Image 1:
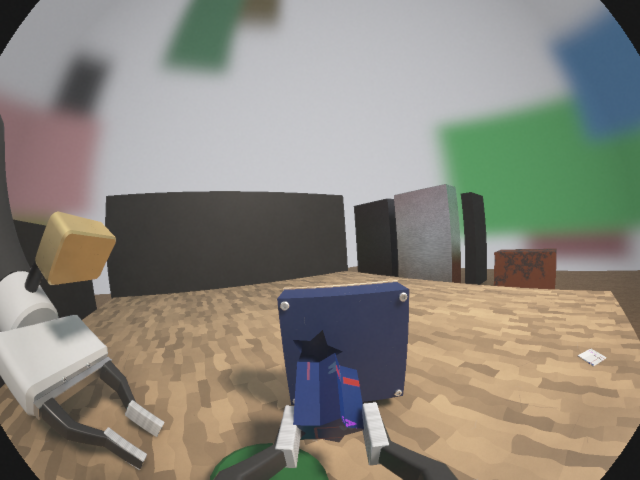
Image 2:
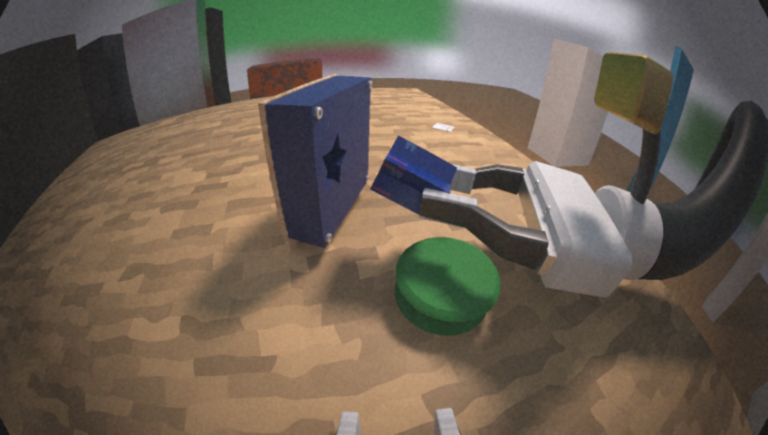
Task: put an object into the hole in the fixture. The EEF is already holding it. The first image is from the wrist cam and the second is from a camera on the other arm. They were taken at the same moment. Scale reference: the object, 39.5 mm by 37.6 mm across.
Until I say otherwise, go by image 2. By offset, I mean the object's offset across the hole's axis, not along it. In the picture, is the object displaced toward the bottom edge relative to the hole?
No

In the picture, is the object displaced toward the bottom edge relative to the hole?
No

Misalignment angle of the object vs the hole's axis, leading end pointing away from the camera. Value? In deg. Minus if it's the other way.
-11

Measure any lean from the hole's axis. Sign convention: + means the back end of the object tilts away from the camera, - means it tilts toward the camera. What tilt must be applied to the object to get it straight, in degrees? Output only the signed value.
-11

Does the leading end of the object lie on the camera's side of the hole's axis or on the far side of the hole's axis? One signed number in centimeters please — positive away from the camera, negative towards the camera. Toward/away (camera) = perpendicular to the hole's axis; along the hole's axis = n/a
0.5

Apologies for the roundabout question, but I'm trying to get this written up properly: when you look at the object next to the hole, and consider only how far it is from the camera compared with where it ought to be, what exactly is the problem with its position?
It's too far from the camera

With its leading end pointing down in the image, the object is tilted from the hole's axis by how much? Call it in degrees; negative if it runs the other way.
-17

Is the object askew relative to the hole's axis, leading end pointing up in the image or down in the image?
up
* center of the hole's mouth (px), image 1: [315, 353]
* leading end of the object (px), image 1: [325, 372]
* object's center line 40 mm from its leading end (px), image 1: [327, 426]
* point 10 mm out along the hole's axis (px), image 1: [315, 359]
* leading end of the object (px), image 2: [383, 163]
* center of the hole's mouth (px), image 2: [334, 162]
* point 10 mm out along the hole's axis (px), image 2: [348, 165]
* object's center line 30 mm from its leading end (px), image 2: [423, 184]
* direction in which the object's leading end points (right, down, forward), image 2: [-0.89, -0.46, -0.06]
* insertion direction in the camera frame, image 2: [-0.96, -0.21, 0.18]
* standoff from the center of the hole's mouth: 3.2 cm
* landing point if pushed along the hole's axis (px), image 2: [339, 155]
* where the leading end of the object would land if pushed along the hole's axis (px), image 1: [325, 350]

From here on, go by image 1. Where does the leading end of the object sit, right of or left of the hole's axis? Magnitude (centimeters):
right, 0.7 cm
